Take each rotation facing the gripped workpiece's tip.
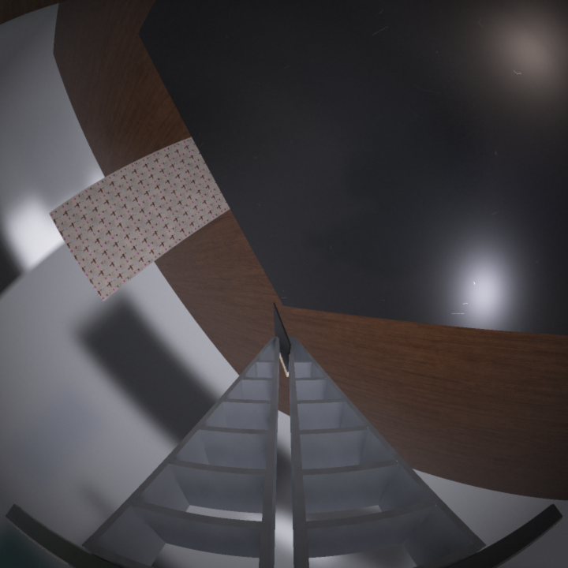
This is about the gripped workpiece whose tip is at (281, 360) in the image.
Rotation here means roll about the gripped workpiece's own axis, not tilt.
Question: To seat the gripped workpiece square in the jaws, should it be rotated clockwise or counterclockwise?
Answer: counterclockwise
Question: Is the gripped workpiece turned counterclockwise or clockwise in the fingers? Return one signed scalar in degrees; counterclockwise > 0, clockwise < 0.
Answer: -19
